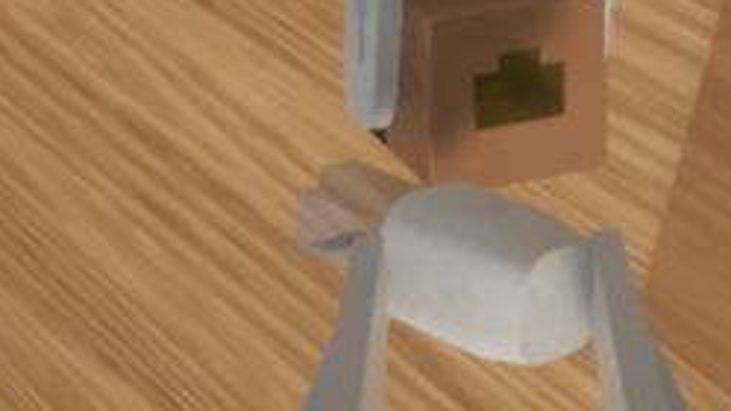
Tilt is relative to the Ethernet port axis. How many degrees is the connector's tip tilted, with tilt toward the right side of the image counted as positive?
-23.8°
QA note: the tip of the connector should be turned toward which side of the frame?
Right
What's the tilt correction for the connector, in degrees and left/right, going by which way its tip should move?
23.8° right
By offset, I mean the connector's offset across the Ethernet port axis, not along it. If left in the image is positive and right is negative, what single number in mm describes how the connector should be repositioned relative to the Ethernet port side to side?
-24.8 mm
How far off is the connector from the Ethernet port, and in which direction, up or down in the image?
9.4 mm down
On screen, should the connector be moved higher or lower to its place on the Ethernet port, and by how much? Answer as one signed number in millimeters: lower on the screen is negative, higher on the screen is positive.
+9.4 mm
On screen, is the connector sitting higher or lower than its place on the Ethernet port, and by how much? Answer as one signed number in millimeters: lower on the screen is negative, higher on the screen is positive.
-9.4 mm
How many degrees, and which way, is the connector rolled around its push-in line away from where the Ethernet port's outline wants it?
8.5° clockwise.
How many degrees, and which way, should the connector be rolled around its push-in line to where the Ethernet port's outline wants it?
8.5° counterclockwise.
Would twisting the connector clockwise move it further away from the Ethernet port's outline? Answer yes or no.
Yes
